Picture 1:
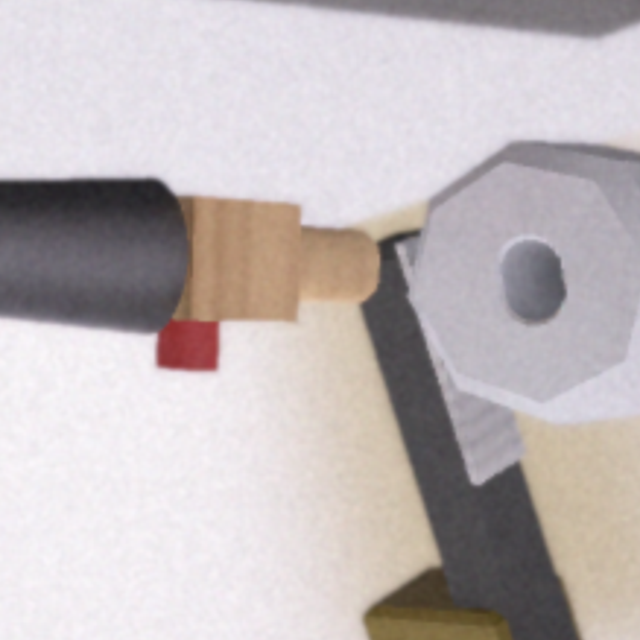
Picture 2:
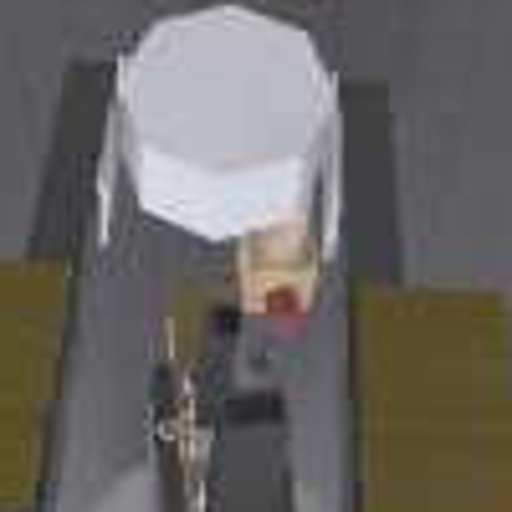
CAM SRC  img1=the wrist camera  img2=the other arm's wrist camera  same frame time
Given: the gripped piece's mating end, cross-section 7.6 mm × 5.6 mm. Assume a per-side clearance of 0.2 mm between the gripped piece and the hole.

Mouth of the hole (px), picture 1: (529, 280)
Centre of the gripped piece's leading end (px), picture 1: (355, 266)
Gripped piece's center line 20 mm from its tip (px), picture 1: (220, 259)
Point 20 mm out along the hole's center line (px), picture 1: (399, 286)
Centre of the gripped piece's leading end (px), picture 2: (292, 189)
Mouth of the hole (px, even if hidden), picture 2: (216, 160)
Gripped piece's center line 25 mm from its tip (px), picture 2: (275, 267)
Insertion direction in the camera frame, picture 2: [0.09, -0.57, -0.81]
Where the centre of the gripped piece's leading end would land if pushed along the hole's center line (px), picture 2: (298, 148)
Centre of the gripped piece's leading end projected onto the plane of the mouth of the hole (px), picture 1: (421, 263)
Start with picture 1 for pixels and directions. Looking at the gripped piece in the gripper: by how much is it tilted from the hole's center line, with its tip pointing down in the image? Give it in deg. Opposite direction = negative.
3
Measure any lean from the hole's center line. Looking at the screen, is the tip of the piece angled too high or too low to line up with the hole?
Too low
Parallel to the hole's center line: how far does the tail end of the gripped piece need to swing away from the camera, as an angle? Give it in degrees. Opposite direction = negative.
2
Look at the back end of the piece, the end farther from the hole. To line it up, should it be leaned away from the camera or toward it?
Away
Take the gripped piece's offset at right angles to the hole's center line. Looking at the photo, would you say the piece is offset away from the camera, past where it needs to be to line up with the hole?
Yes
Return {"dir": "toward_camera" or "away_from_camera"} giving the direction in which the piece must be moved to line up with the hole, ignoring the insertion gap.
{"dir": "toward_camera"}
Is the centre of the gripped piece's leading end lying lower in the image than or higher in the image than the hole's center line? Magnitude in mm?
2.1 mm higher
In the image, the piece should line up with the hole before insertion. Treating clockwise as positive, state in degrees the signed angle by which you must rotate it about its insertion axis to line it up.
-9°
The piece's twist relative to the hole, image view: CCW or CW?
CW
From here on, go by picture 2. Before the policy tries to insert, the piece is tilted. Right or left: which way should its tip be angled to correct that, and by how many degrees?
Left, 2 degrees
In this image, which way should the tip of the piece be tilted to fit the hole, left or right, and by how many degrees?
Left, 2 degrees
